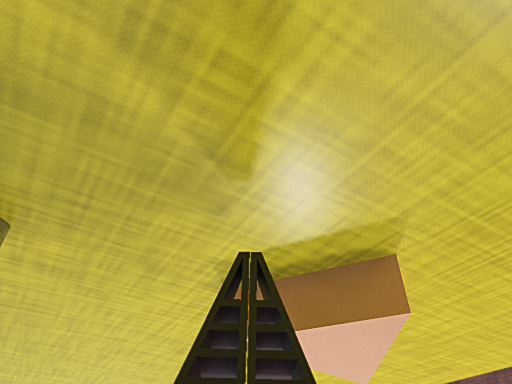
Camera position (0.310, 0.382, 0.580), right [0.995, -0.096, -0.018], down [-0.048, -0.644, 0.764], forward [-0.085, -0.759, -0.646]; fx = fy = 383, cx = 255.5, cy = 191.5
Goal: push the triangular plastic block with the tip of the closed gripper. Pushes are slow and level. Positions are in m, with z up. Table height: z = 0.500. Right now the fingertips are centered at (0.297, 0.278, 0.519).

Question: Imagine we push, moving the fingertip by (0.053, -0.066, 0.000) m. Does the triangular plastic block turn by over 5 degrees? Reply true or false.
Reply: true

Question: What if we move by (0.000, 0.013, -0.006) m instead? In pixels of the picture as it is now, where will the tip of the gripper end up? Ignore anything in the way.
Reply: (245, 222)
